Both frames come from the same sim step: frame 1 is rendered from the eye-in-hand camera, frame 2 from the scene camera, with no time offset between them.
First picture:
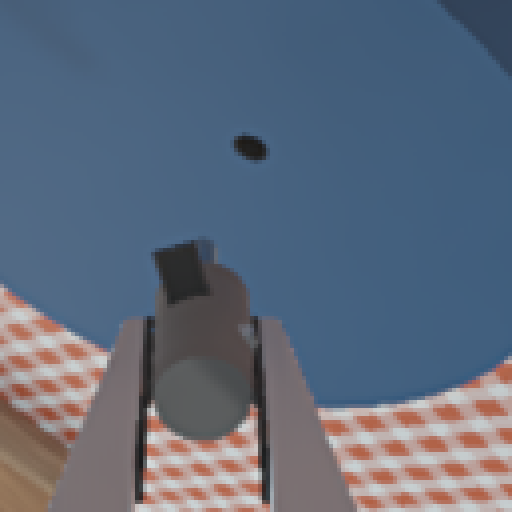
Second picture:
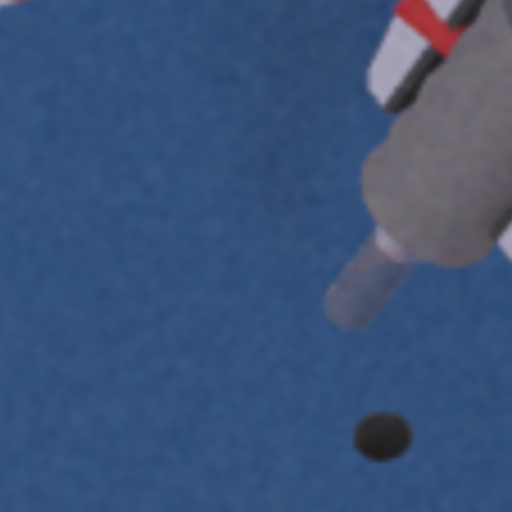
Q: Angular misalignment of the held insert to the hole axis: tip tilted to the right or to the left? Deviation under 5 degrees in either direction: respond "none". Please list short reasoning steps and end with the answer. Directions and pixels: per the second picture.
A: Tip at (345, 311)
20 mm back along its center line: (454, 171)
If it were straight, that would be at (319, 165)
The difference has a component of 133.0 px to the right
At about 12.44 px/mm, that's 133.0 / 12.44 = 10.7 mm
Its tail end leans asin(10.7 / 20) = 32° that way, so its tip points to the left
Answer: Left
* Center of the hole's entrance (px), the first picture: (250, 148)
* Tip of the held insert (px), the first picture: (202, 251)
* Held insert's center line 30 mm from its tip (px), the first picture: (202, 360)
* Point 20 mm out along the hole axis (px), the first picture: (206, 249)
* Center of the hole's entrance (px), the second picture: (382, 436)
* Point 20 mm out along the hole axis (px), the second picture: (359, 307)
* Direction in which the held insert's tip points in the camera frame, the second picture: [-0.53, 0.47, 0.71]
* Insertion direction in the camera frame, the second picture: [0.00, 0.46, 0.89]
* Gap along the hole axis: 19.8 mm
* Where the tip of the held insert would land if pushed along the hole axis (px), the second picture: (369, 438)
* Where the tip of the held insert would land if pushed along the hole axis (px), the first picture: (246, 151)
